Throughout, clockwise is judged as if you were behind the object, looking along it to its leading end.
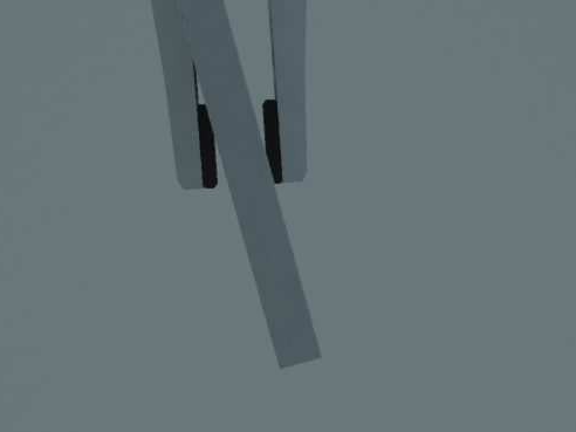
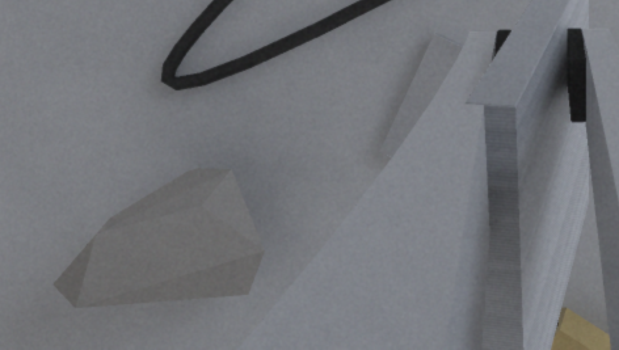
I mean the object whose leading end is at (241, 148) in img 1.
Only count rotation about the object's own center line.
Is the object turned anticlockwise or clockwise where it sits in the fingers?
clockwise
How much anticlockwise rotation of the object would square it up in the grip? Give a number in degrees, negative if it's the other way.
11.4
